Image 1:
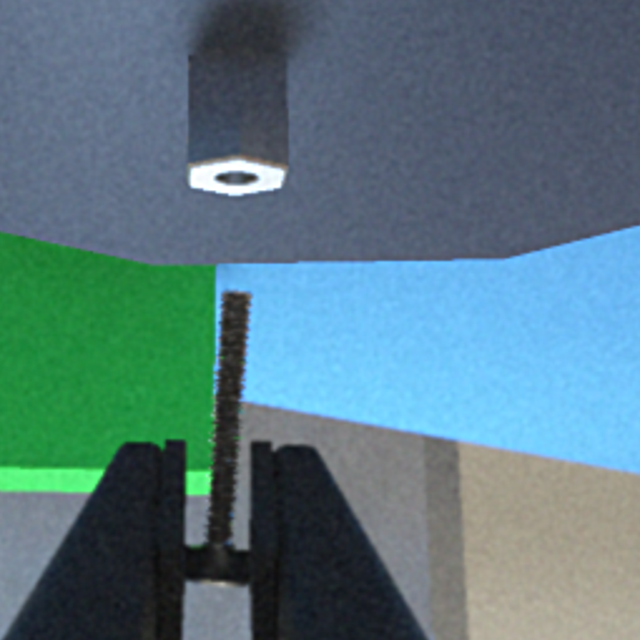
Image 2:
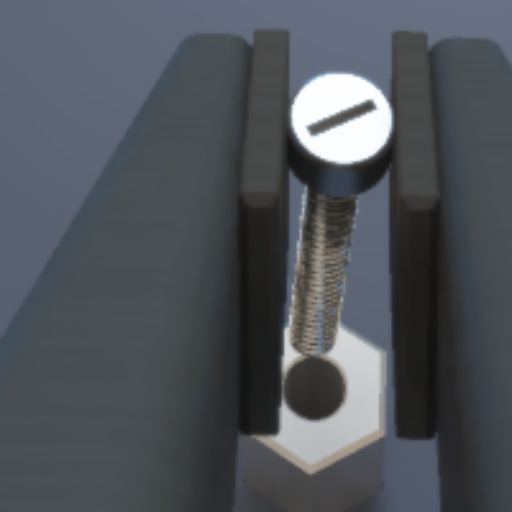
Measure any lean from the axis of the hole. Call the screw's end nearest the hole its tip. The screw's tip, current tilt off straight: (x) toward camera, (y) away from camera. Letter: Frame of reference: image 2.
x

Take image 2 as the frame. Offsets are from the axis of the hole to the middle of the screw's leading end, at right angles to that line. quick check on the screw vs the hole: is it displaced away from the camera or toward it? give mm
toward the camera, 1 mm

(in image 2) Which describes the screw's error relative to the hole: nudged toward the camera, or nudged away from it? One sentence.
It's nudged toward the camera.

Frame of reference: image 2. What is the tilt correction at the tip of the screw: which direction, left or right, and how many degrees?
Right, 4°
